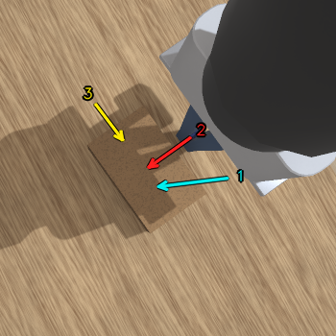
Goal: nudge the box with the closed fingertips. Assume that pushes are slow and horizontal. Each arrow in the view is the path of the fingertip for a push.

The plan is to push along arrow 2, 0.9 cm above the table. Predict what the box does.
It slides along with almost no turn.
